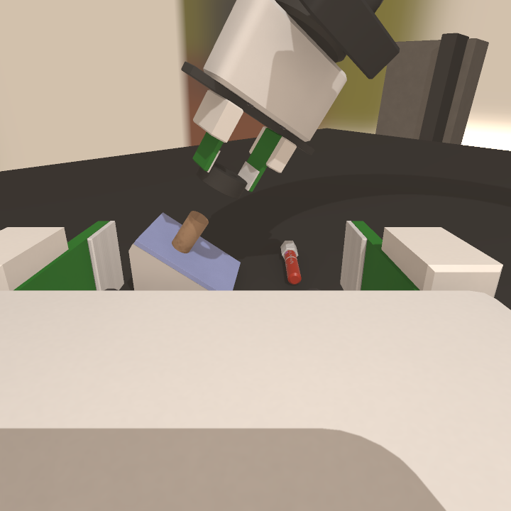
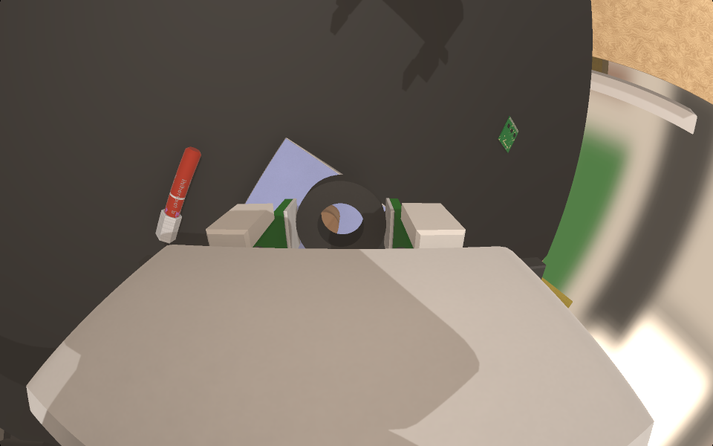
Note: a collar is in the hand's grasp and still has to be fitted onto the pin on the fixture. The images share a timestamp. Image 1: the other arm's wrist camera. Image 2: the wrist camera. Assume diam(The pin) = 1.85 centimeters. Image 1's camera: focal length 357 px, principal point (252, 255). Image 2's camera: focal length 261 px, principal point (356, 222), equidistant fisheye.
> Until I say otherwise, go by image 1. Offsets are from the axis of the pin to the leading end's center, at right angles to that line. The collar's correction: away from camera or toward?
Away from the camera.
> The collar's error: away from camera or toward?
Toward the camera.
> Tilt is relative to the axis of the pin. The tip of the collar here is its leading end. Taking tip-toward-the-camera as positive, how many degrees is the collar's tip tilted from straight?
9 degrees
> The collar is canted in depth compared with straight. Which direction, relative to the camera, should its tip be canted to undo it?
Away from the camera
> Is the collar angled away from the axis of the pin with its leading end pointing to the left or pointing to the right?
right
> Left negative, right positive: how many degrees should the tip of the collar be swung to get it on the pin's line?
-4°
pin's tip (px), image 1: (199, 217)
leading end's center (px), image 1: (217, 185)
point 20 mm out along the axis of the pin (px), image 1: (211, 200)
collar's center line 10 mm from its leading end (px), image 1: (223, 174)
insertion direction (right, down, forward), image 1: [-0.56, 0.72, 0.42]
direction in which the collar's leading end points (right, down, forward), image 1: [-0.51, 0.81, 0.28]
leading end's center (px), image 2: (342, 214)
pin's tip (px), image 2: (324, 226)
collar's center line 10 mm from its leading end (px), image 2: (341, 222)
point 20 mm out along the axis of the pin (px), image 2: (321, 234)
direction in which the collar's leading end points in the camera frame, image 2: [0.00, -0.37, 0.93]
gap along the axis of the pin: 40.6 mm
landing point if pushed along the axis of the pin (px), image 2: (343, 203)
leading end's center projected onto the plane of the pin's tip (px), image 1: (192, 224)
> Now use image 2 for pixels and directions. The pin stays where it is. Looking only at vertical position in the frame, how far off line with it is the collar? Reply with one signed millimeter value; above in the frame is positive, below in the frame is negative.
+14.8 mm
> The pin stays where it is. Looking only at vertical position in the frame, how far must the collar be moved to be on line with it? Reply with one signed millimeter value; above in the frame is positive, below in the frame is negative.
-14.8 mm
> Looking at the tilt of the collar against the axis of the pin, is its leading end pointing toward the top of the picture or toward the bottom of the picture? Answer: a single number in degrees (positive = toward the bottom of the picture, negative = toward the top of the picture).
-9
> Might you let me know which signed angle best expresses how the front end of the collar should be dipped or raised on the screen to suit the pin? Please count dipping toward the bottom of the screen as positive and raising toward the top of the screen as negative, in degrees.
+9°
